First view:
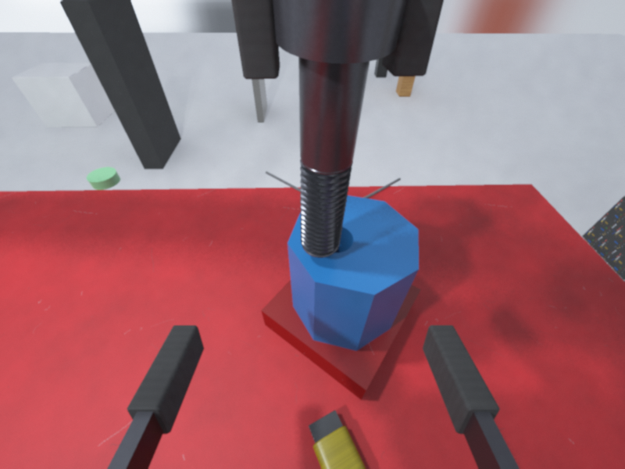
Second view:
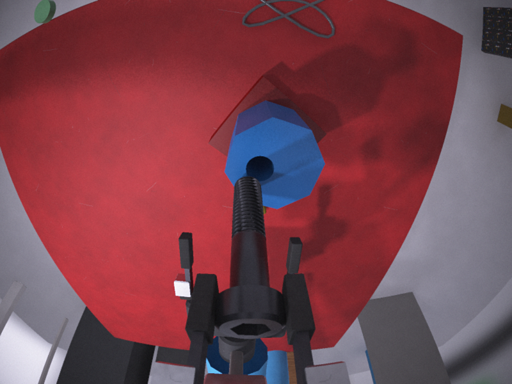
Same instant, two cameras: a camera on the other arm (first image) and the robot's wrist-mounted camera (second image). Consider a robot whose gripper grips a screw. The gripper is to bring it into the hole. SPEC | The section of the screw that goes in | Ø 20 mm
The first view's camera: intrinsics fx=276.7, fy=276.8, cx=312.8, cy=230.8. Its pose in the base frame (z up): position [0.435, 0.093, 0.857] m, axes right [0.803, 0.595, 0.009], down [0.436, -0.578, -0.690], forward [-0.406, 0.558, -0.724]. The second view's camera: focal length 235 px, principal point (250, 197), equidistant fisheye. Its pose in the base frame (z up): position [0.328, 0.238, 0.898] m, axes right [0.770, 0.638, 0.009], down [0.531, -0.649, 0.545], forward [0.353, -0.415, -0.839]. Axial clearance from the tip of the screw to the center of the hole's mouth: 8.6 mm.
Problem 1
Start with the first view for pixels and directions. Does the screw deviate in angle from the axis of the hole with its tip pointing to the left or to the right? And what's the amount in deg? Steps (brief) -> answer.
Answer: Tip at (320, 242)
50 mm back along its center line: (326, 163)
If it were straight, that would be at (323, 156)
The difference has a component of 3.3 px to the right
At about 2.66 px/mm, that's 3.3 / 2.66 = 1.2 mm
Its tail end leans asin(1.2 / 50) = 1° that way, so its tip points to the left
Answer: 1° left
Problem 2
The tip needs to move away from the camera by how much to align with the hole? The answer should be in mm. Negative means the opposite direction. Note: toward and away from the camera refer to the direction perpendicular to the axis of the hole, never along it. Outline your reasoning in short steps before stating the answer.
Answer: The first view: tip at (320, 242), hole at (334, 238)
The second view: tip at (247, 186), hole at (260, 168)
Let g be the gap along the axis, d the offset away from the first view's camera, and s the offset to the right in the first view
s ≈ -7.7 mm
In the first view it looks -2.9 mm out along the axis: 0.67 g + 0.74 d + 0.03 s = -2.9
In the second view it looks 12.0 mm out along the axis: 0.44 g - 0.87 d + 0.22 s = 12.0
Solving: g = 8.6 mm, d = -11.4 mm
Answer: 11.4
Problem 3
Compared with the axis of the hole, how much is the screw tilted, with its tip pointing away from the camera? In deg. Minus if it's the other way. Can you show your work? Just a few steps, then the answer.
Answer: Tip at (320, 242)
50 mm back along its center line: (326, 163)
If it were straight, that would be at (323, 156)
The difference has a component of 6.5 px nearer to the camera
At about 1.45 px/mm, that's 6.5 / 1.45 = 4.5 mm
Its tail end leans asin(4.5 / 50) = 5° that way, so its tip points further from the camera
Answer: 5
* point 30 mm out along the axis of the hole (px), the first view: (338, 196)
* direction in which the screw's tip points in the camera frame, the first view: [-0.03, 0.62, 0.78]
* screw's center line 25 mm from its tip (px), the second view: (248, 209)
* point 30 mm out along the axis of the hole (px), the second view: (262, 189)
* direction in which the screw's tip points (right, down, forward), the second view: [-0.02, -0.62, 0.78]
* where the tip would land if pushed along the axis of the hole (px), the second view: (247, 181)
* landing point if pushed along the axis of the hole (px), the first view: (319, 253)
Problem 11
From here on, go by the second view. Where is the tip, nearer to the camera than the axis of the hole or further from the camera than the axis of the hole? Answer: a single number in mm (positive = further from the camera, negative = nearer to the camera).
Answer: 9.8
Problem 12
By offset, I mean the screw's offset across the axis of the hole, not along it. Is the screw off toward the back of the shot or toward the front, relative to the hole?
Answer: Toward the back
